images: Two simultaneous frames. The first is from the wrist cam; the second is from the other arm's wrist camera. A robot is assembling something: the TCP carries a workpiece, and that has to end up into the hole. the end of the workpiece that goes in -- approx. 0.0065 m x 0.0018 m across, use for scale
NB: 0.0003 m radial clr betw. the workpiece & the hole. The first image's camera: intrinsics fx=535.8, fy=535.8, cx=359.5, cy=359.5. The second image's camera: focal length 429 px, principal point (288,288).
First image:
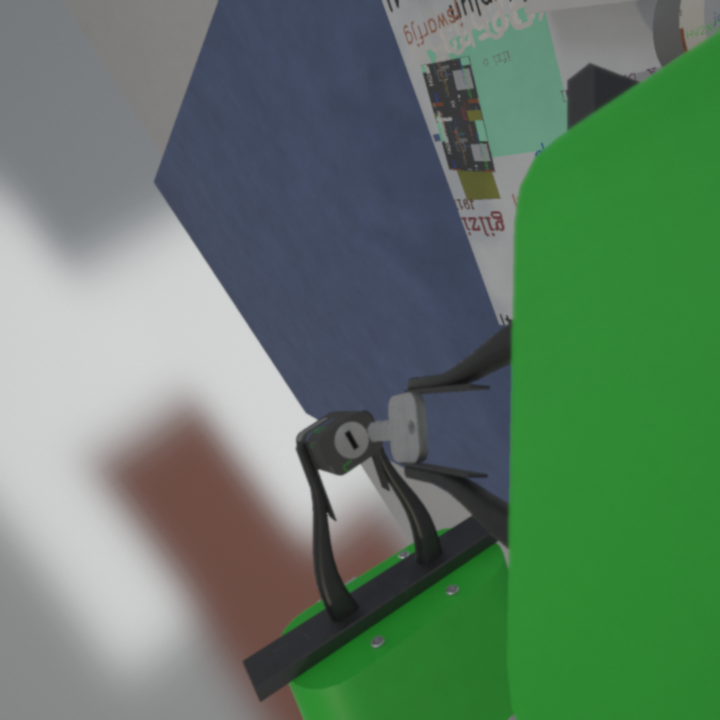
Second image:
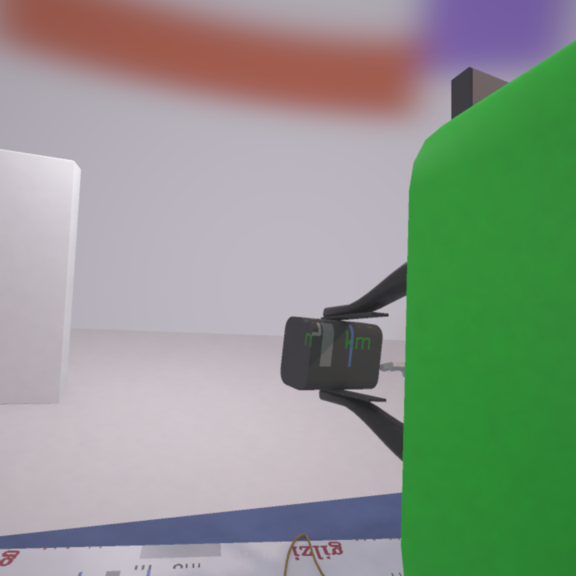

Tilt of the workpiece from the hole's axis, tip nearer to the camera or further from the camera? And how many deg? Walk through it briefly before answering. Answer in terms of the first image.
If it were straight, the workpiece would be seen about 23° from end-on
It's seen about 21° from end-on
Its rear end leans 23 - 21 = 2° nearer to the camera, so its tip points further from the camera
Final answer: Further, 2 deg
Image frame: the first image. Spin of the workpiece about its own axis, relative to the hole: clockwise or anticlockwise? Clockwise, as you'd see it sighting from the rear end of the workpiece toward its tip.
Clockwise
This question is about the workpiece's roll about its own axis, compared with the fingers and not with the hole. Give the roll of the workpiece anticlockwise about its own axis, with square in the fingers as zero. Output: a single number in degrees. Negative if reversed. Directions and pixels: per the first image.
6
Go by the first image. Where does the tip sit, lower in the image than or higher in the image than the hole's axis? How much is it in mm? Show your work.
Tip at (370,431), hole at (351,440)
Gap along the axis ≈ 10.6 mm
Pushed straight in, it lands at (358,430)
Its miss has a component of 10.3 px toward the top of the picture
Scale that way ≈ 2.91 px/mm
Offset = 10.3 / 2.91 = 3.5 mm
Final answer: Higher, 3.5 mm
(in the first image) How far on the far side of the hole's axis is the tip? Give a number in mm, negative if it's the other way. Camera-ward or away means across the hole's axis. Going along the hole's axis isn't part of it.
2.1
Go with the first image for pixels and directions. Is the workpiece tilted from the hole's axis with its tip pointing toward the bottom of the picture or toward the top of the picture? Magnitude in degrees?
Down, 4 deg
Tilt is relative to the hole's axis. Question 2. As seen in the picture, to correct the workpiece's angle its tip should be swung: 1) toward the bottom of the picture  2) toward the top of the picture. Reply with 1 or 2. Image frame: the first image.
2
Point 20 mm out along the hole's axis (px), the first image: (374,443)
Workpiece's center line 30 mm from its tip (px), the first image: (408,427)
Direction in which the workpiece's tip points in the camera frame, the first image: [-0.34, 0.16, 0.93]
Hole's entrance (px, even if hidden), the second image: (363,356)
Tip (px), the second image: (381,366)
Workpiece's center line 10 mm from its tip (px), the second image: (399,367)
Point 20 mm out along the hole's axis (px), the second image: (403,357)
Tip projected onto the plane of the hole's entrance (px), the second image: (359,366)
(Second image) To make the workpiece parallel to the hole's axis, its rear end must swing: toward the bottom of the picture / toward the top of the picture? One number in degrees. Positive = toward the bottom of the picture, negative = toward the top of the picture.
0
